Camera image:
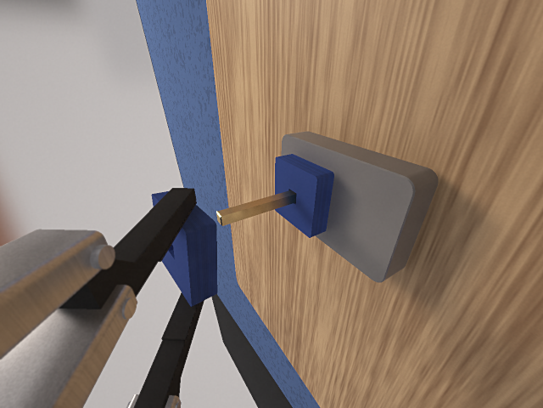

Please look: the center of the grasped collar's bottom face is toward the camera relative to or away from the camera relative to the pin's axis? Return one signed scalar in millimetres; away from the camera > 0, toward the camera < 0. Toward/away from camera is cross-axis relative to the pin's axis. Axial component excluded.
-2.1

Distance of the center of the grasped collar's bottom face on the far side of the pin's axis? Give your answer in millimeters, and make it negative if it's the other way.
-2.1

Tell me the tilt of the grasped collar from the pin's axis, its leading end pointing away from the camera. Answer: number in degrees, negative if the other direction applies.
10

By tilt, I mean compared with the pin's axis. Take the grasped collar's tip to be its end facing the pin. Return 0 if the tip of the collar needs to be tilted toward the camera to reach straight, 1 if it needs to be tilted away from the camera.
0

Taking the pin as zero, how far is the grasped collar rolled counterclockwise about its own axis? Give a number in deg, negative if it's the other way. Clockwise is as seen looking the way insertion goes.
0

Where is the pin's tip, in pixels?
(218, 219)

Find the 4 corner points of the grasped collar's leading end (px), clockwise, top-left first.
(178, 188), (217, 222), (217, 295), (183, 252)

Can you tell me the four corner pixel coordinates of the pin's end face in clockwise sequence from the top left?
(216, 212), (220, 217), (221, 225), (217, 220)

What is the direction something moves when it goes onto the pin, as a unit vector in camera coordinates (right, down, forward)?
[0.84, -0.27, 0.47]

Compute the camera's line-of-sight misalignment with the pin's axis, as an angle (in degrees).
75°

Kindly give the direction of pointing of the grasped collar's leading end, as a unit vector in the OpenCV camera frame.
[0.75, -0.23, 0.61]

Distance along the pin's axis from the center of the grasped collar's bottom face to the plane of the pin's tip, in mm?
14.0 mm

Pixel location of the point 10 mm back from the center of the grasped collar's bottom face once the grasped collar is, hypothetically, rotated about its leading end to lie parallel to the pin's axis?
(176, 247)

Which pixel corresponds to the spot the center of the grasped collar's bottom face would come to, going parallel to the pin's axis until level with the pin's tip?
(223, 231)

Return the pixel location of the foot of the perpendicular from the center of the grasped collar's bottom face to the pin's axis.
(192, 227)

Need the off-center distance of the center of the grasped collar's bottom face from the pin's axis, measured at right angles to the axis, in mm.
7.3 mm
